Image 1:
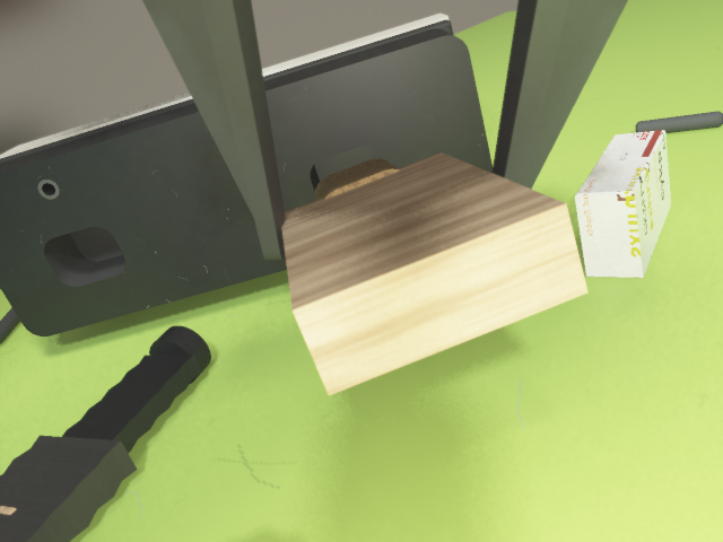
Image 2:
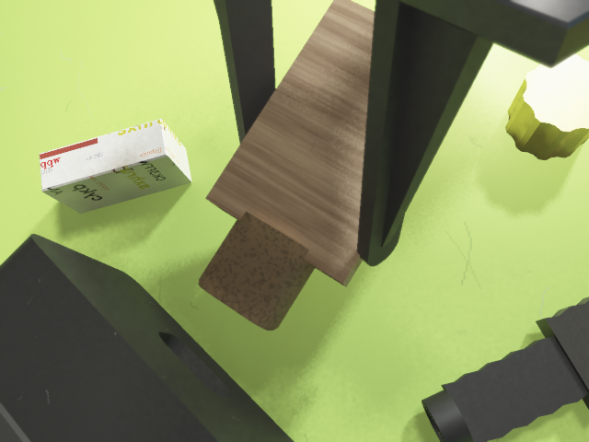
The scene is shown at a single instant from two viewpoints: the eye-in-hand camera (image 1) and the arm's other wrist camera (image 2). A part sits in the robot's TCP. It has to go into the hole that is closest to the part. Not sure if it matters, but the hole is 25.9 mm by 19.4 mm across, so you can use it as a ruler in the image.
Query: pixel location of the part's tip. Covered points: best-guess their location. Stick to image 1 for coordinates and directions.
[359, 196]
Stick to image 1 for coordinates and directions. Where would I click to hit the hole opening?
[351, 179]
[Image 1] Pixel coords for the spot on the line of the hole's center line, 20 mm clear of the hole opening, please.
[352, 199]
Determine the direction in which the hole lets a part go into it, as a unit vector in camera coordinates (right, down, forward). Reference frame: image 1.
[-0.03, -0.43, 0.90]
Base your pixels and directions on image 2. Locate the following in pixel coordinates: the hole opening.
[195, 364]
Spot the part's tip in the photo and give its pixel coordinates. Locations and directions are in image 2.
[236, 307]
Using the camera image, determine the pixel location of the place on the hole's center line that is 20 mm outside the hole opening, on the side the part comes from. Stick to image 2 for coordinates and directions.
[243, 310]
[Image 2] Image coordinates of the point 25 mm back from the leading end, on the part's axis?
[282, 234]
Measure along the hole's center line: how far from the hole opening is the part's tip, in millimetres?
19.3 mm
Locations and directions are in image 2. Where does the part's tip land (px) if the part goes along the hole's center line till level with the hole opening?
[190, 358]
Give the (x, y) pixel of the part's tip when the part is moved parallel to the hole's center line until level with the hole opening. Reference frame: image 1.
[357, 177]
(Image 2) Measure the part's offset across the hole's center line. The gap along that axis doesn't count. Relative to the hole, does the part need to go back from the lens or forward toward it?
Forward toward the lens, 0.6 mm.
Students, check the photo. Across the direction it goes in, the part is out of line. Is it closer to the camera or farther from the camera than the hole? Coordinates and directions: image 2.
Farther
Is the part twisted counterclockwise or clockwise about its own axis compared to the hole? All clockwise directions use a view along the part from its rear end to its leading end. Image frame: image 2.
counterclockwise
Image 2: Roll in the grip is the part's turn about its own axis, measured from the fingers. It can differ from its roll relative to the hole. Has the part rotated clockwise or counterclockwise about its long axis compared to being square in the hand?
counterclockwise
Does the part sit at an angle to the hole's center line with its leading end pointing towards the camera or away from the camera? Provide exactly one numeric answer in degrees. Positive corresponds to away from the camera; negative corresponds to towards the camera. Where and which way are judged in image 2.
3
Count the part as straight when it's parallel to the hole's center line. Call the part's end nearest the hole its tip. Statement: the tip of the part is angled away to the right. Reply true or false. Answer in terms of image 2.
true
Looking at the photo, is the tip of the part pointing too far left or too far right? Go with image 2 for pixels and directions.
It's pointing too far right.
